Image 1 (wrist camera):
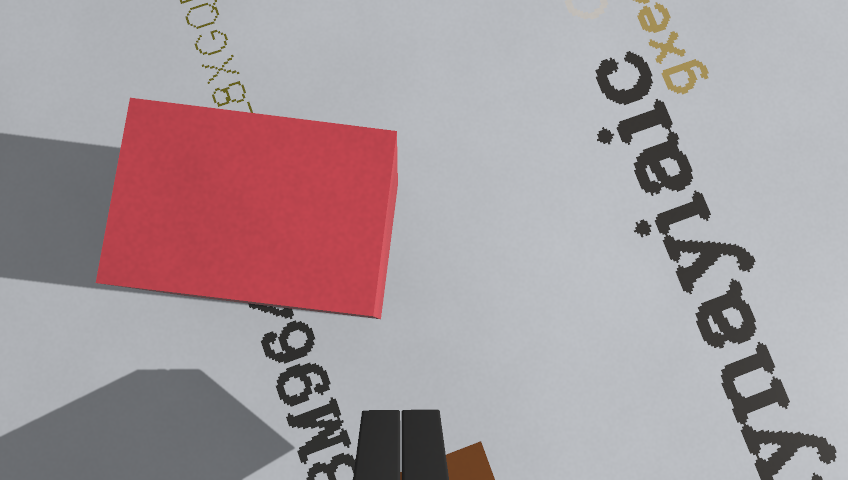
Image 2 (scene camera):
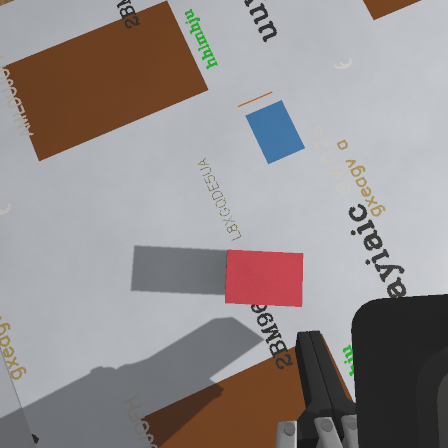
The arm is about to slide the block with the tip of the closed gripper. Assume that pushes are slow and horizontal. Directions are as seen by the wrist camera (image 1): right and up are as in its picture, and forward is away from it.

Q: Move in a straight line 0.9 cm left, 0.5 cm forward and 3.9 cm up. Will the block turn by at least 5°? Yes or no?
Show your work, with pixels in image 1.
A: The push goes from (400, 447) to (346, 196).
In image 1, it goes mostly up.
The center of mass is at (274, 224). Projected to the push's height, it's at (268, 220).
The push's line passes right of the center of mass.
Pushing up, right of the center of mass, turns it counterclockwise.
Answer: Yes
